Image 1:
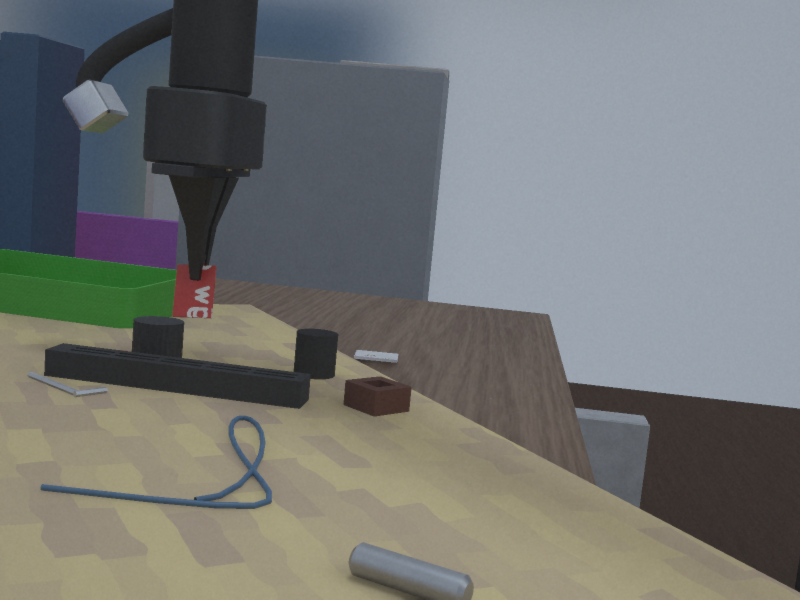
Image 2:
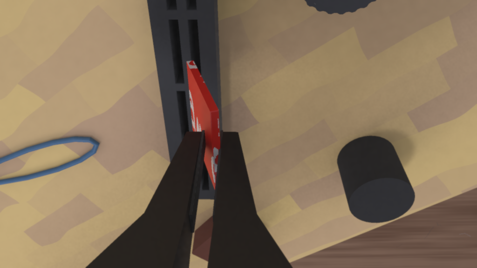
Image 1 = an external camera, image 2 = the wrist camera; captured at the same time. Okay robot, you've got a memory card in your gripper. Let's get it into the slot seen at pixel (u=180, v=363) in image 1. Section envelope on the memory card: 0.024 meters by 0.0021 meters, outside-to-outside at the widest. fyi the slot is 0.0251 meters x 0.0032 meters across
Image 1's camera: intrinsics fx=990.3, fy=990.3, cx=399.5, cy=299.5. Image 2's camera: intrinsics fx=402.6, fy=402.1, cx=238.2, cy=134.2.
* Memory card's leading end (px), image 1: (192, 317)
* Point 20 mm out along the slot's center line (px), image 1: (183, 330)
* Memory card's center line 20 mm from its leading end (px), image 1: (195, 284)
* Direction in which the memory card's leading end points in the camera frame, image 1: [-0.06, 0.98, -0.17]
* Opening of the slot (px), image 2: (176, 53)
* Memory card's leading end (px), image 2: (192, 96)
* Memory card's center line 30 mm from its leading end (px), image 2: (214, 148)
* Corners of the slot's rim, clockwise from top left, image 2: (168, 19), (177, 19), (184, 83), (175, 83)
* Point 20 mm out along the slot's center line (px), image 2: (168, 80)
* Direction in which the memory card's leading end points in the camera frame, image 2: [-0.28, -0.52, 0.81]
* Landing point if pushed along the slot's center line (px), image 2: (200, 58)
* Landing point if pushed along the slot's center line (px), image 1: (189, 361)

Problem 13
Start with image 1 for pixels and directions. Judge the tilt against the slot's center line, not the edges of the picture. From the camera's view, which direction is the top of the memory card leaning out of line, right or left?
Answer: Right

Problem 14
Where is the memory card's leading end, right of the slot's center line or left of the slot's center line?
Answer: Right

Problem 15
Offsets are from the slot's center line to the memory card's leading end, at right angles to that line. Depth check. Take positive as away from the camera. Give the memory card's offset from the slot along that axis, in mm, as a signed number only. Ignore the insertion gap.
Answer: +7.5

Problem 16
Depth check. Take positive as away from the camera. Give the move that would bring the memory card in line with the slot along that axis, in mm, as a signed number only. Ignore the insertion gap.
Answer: -7.5

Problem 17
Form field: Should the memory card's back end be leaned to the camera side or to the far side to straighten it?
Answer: The back end should be leaned 18° to the camera side.

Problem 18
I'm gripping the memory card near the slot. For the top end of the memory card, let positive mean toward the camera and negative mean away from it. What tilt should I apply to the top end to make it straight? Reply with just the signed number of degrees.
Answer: 18
